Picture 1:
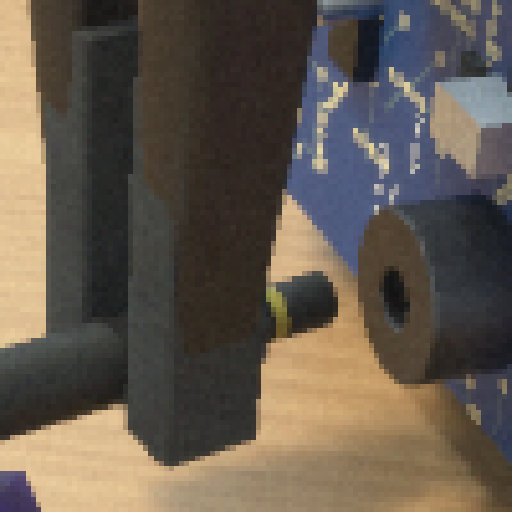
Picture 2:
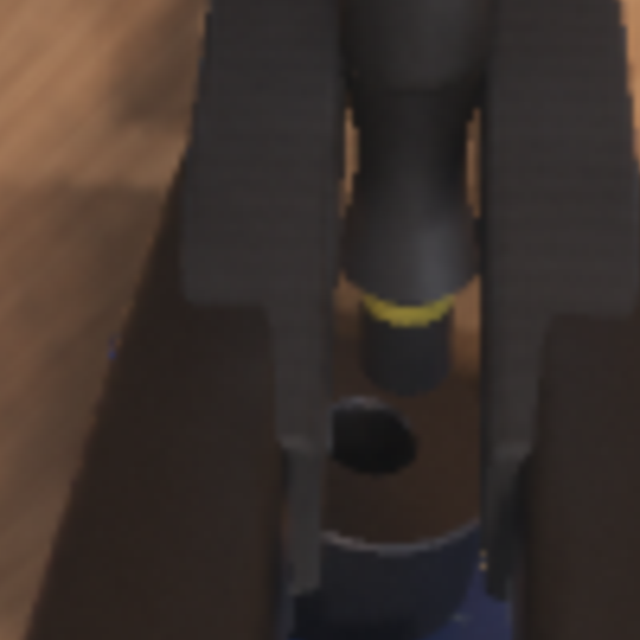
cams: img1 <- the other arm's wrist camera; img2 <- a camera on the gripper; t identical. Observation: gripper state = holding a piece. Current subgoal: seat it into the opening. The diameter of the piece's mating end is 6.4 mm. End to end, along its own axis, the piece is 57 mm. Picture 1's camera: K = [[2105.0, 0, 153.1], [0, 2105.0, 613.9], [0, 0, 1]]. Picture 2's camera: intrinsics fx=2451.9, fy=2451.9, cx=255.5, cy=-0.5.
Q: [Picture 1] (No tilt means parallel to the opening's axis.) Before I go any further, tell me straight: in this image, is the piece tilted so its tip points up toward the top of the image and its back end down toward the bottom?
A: Yes
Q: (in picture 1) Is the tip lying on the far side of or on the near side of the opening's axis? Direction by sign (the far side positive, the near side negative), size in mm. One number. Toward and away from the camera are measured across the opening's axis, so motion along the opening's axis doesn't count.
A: +0.4
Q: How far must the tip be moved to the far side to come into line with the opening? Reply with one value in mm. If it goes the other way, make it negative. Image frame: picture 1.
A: -0.4
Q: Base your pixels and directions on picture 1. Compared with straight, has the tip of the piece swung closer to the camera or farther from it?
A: farther
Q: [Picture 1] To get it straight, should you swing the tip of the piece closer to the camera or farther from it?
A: closer
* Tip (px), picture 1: (323, 297)
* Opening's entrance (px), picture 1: (394, 297)
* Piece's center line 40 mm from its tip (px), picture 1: (13, 391)
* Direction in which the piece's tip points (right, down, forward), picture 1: [0.86, -0.31, 0.41]
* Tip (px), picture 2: (406, 365)
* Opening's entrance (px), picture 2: (368, 436)
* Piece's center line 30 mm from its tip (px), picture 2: (414, 23)
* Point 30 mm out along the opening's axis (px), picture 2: (456, 125)
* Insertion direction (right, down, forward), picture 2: [-0.17, 0.79, 0.59]
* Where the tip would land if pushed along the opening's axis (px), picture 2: (382, 447)
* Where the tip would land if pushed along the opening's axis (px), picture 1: (390, 286)
